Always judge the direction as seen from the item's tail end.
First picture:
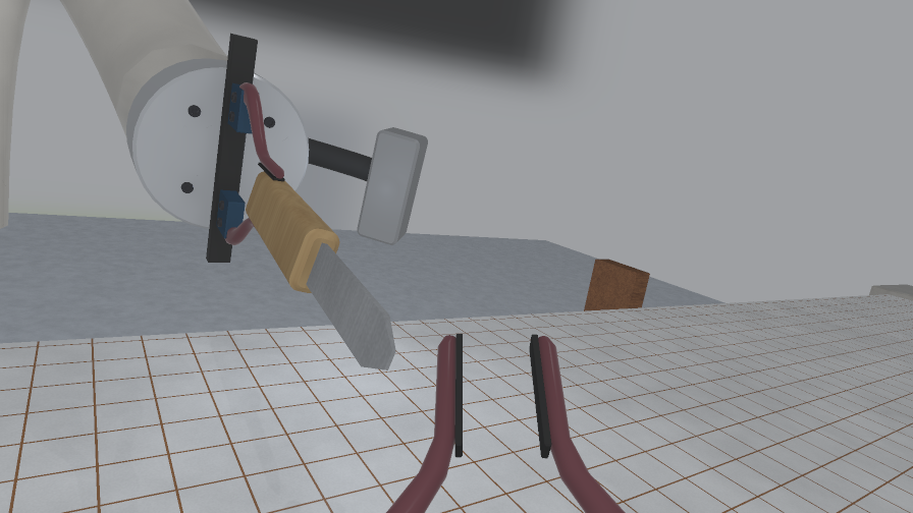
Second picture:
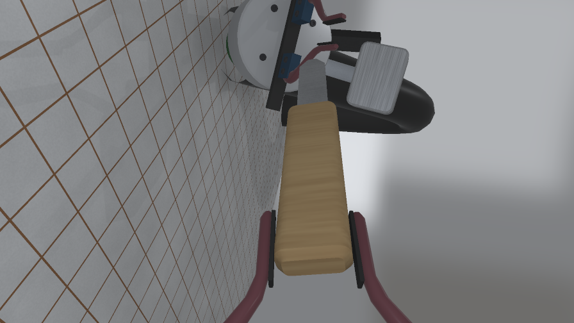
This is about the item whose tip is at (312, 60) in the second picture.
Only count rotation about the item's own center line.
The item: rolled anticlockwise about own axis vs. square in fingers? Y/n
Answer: Yes
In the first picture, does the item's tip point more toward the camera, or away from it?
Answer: Toward
